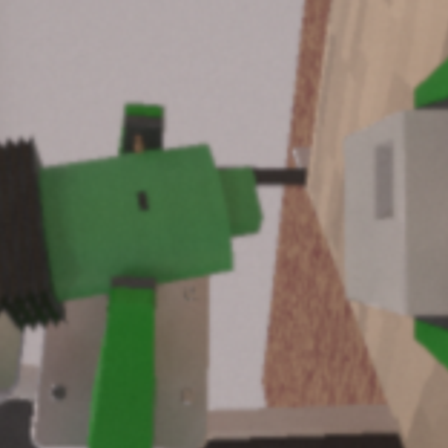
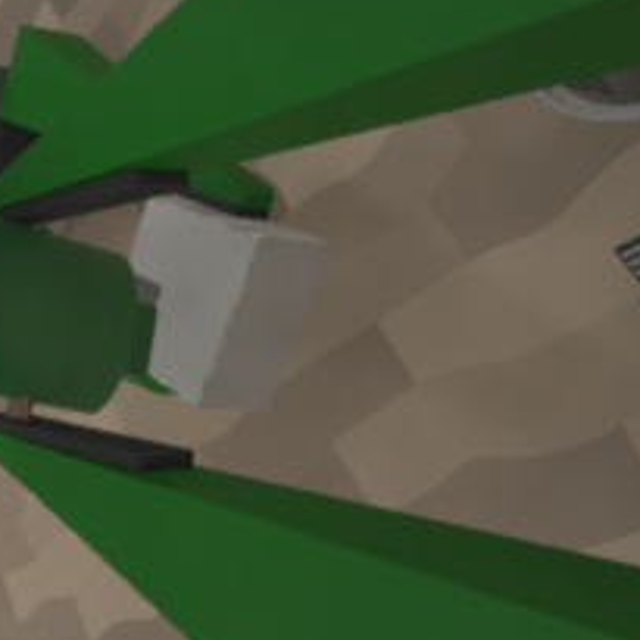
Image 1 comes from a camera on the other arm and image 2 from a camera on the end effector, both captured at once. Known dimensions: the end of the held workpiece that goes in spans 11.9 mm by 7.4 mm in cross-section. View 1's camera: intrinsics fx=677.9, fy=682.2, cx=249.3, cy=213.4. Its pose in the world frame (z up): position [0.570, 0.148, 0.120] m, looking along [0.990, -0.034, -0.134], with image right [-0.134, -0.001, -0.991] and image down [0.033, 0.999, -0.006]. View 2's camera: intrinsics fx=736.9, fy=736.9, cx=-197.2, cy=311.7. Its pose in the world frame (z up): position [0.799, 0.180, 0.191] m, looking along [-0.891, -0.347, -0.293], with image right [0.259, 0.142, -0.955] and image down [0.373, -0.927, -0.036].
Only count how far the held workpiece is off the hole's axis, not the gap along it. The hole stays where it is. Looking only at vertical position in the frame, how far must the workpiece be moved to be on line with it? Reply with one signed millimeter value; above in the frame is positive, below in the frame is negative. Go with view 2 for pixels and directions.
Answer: +6.0 mm

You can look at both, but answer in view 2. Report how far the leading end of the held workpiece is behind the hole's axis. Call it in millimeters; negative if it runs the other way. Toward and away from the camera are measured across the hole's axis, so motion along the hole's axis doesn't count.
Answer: -22.3

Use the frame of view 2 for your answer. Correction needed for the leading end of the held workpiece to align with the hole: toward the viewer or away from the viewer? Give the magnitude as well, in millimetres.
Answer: 22.3 mm away

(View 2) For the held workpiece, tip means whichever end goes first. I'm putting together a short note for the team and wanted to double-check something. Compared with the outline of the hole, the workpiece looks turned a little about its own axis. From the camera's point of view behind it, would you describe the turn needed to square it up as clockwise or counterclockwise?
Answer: Clockwise

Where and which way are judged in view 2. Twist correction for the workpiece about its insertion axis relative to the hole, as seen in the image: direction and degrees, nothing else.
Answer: clockwise 23°

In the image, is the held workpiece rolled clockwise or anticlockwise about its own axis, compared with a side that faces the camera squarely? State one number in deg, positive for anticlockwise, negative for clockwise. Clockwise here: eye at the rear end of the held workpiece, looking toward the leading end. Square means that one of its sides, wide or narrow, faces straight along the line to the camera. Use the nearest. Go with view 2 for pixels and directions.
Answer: 9

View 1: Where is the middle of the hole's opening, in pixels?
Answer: x=383, y=180

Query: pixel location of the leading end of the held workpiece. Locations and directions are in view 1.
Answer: x=255, y=199

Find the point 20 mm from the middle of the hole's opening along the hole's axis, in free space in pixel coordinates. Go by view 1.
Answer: x=269, y=179

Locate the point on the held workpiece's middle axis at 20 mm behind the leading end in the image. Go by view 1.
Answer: x=156, y=215

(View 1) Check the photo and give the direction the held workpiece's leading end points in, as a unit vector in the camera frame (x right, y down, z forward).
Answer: [0.97, -0.16, 0.19]

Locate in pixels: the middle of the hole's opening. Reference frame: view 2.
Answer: x=138, y=309

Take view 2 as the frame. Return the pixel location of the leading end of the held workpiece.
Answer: x=137, y=341

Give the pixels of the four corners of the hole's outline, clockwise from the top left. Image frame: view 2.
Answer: x=135, y=272, x=162, y=287, x=142, y=347, x=116, y=330

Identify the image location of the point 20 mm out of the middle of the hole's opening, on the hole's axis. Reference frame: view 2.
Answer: x=53, y=303

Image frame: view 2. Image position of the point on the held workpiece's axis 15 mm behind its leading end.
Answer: x=64, y=323

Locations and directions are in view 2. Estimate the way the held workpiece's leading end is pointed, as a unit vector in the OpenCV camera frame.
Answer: [0.93, 0.21, 0.30]

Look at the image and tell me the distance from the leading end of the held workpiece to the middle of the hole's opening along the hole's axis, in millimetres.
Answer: 18.1

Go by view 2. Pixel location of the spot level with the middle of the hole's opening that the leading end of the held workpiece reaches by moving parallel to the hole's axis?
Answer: x=224, y=347

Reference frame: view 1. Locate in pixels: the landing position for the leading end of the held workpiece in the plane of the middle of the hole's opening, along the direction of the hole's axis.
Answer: x=342, y=199

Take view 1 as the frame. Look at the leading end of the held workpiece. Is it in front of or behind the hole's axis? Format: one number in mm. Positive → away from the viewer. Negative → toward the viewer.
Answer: 22.8
